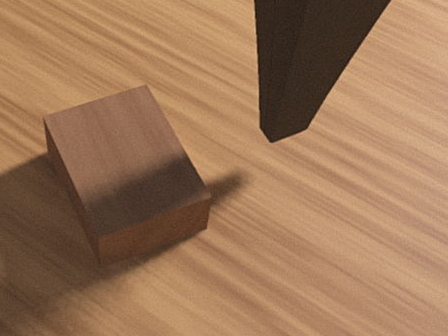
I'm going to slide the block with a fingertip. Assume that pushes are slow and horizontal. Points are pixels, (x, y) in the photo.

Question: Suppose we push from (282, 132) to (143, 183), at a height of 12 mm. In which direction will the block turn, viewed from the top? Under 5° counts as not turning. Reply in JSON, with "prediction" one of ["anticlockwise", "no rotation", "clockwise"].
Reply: {"prediction": "clockwise"}
